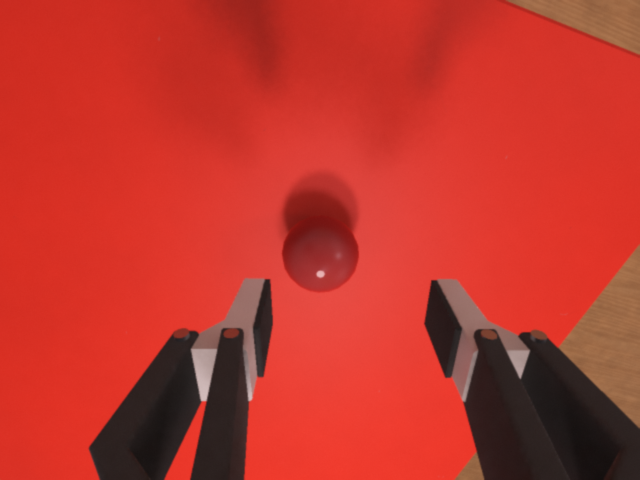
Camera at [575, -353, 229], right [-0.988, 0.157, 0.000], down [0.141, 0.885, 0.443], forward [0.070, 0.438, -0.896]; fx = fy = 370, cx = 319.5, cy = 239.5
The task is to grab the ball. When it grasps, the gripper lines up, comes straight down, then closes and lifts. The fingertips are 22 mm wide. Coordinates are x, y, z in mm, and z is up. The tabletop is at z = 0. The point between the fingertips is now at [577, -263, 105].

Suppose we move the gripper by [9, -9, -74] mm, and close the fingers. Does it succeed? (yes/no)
no

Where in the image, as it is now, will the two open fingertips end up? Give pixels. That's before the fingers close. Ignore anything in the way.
[268, 215] and [377, 216]
